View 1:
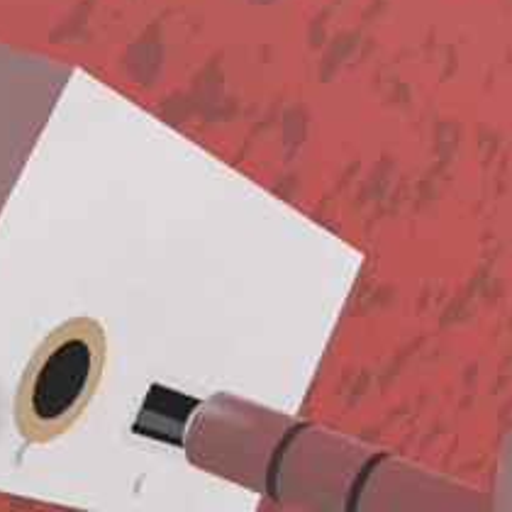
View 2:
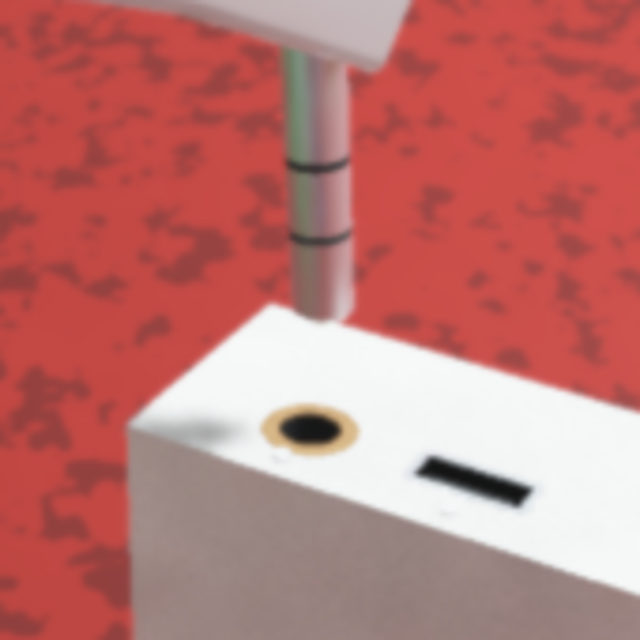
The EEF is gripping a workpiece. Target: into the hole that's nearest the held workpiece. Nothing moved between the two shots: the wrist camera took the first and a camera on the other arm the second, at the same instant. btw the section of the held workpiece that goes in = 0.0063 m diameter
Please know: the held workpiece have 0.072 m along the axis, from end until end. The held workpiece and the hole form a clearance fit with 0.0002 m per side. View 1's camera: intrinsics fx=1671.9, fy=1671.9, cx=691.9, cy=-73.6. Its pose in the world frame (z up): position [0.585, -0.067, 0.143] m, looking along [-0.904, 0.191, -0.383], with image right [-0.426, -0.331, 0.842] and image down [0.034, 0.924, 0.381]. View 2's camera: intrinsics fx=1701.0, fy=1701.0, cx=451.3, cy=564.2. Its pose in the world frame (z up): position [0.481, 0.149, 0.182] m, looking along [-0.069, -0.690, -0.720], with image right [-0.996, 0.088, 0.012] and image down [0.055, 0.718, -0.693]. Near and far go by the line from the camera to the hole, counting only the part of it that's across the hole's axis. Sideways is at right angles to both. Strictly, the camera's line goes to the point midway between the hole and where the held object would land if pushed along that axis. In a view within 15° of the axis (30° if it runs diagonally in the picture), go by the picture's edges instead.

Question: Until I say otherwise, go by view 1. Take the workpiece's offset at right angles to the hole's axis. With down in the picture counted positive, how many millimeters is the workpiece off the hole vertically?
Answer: -0.7 mm
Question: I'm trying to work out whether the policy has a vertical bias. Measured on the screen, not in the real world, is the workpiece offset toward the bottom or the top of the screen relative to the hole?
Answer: Top
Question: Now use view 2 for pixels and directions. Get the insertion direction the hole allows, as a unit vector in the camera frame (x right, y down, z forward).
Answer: [-0.09, 0.80, 0.59]
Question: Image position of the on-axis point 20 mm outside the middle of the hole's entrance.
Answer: (317, 260)
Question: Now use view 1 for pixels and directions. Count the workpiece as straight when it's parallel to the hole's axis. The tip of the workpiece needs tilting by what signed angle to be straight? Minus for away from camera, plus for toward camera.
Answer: +5°
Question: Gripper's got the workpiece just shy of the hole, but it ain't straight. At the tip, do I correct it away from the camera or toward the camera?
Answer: Toward
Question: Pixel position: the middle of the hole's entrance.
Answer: (61, 379)
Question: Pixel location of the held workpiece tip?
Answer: (203, 425)
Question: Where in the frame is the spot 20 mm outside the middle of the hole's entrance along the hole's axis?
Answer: (262, 458)
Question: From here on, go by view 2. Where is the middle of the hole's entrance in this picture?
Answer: (310, 429)
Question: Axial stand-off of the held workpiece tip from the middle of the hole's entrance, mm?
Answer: 13.6 mm
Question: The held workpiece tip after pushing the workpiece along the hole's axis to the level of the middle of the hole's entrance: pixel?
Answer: (317, 428)
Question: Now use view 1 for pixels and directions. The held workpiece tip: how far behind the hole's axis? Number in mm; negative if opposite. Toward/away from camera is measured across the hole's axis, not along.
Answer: +0.5
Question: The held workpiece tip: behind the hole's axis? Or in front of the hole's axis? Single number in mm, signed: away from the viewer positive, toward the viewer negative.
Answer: +0.5
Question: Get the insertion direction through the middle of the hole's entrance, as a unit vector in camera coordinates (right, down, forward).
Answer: [-0.92, -0.23, 0.33]
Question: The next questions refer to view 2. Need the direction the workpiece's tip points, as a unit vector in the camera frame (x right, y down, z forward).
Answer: [-0.01, 0.82, 0.57]
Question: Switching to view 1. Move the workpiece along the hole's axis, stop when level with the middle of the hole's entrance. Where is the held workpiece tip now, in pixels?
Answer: (68, 372)
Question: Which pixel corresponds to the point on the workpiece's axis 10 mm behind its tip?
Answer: (302, 465)
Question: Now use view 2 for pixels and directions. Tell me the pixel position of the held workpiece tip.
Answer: (322, 315)
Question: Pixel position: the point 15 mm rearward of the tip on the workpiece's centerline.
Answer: (317, 176)
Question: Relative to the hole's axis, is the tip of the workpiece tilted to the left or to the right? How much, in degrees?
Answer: 4° right
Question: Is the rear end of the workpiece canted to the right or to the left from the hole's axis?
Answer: left
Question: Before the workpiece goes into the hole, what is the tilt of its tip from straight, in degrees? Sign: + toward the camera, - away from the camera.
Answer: +2°
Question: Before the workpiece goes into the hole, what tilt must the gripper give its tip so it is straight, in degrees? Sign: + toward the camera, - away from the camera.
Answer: -2°
